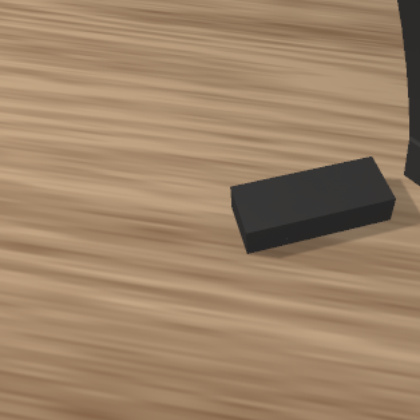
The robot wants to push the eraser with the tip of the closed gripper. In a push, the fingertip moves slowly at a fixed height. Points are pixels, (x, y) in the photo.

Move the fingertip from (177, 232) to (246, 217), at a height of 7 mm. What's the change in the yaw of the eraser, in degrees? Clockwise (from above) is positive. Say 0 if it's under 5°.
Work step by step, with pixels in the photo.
In the photo, it goes mostly right.
The center of mass is at (311, 203).
The push's line passes through the center of mass.
Pushing right, through the center of mass, slides it with almost no turn.
Answer: 0
